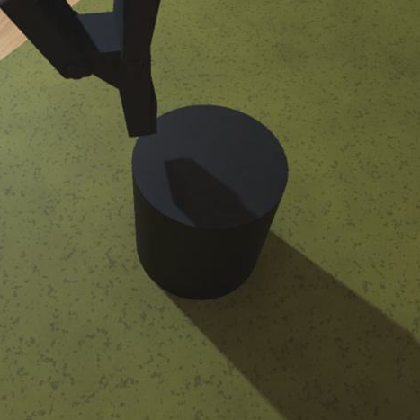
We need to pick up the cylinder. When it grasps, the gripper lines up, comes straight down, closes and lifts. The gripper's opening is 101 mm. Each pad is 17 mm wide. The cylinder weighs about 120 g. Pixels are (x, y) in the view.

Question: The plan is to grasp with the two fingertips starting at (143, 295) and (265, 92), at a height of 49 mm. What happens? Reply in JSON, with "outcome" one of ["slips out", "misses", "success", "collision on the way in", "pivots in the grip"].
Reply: {"outcome": "success"}
